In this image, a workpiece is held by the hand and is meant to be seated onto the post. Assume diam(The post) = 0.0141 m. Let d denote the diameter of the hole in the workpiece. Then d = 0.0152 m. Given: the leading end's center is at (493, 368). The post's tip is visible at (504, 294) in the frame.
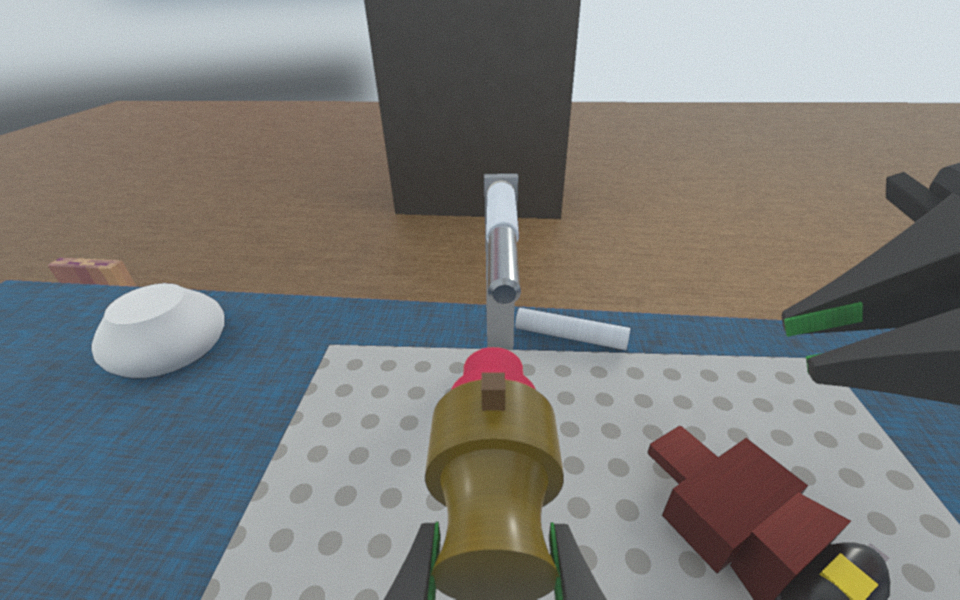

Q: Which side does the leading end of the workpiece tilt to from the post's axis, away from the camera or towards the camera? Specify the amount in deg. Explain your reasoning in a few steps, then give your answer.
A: Leading end at (493, 368)
50 mm back along its center line: (494, 505)
If it were straight, that would be at (492, 505)
The difference has a component of 0.1 px away from the camera
At about 2.06 px/mm, that's 0.1 / 2.06 = 0.0 mm
Its rear end leans asin(0.0 / 50) = 0° that way
Answer: 0°
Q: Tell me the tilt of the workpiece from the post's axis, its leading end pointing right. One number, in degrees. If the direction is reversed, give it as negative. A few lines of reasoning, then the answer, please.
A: Leading end at (493, 368)
50 mm back along its center line: (494, 505)
If it were straight, that would be at (492, 505)
The difference has a component of 1.3 px right
At about 3.84 px/mm, that's 1.3 / 3.84 = 0.3 mm
Its rear end leans asin(0.3 / 50) = 0° that way
Answer: 0
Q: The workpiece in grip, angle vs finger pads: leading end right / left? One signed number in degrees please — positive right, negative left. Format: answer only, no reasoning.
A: 0
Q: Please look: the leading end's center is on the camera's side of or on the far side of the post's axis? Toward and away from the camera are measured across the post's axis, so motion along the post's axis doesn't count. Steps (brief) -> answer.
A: Leading end at (493, 368), post at (504, 294)
Gap along the axis ≈ 40.6 mm
Pushed straight on, it lands at (493, 300)
Its miss has a component of 6.0 px away from the camera
Scale that way ≈ 1.92 px/mm
Offset = 6.0 / 1.92 = 3.1 mm
Answer: far side
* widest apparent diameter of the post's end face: 24 px
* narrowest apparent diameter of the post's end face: 19 px
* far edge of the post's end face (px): (504, 304)
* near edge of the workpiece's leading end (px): (492, 346)
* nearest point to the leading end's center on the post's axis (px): (506, 362)
